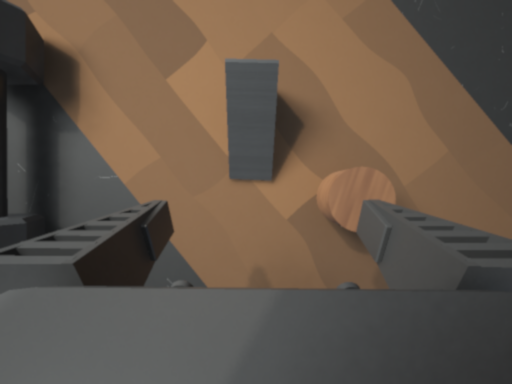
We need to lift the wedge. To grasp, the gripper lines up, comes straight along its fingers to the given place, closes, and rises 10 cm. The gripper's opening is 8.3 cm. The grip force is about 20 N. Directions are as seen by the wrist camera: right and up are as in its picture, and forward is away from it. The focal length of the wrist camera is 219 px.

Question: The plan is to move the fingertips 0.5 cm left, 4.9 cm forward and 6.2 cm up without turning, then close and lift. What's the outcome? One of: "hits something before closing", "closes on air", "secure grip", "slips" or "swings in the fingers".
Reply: secure grip

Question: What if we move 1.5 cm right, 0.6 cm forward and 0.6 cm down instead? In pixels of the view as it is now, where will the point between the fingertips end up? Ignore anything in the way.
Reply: [294, 227]

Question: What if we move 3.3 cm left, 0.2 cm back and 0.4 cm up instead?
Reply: [187, 207]
